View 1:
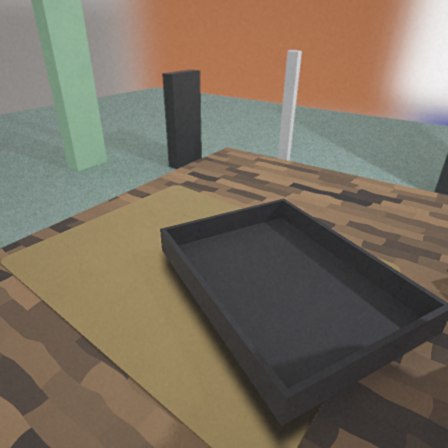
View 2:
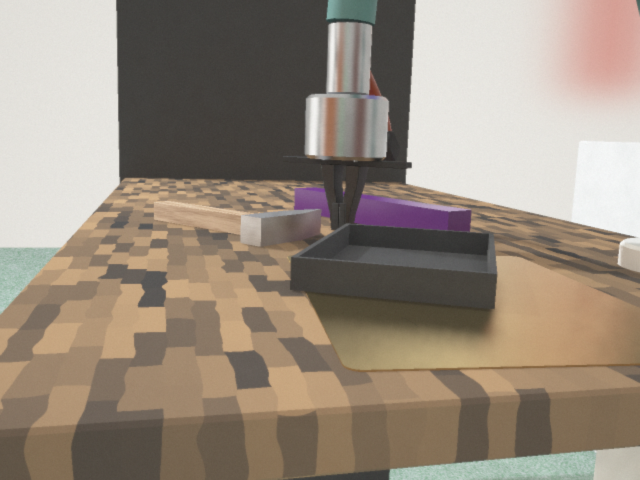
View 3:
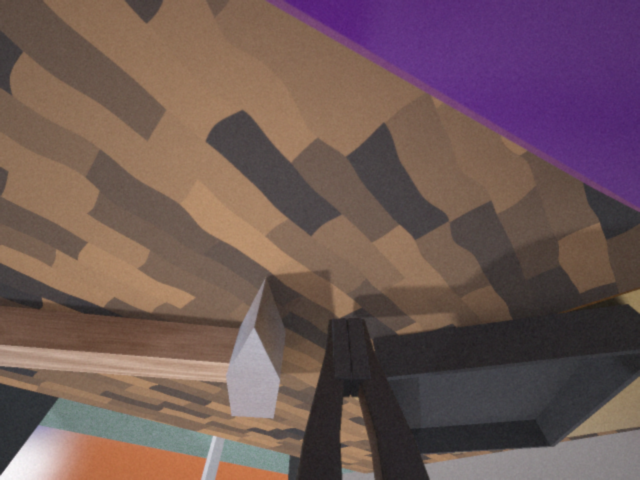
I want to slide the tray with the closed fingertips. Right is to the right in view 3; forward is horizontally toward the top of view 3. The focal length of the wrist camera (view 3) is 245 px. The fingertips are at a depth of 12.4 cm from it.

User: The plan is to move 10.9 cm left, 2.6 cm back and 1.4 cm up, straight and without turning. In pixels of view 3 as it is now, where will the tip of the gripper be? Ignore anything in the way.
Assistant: (137, 381)

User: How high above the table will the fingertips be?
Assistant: 2.6 cm

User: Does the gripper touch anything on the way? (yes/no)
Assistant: yes

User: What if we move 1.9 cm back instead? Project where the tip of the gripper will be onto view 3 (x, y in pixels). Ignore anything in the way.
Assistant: (343, 348)

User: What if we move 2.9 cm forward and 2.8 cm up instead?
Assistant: (358, 355)

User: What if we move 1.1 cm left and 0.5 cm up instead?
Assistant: (325, 338)
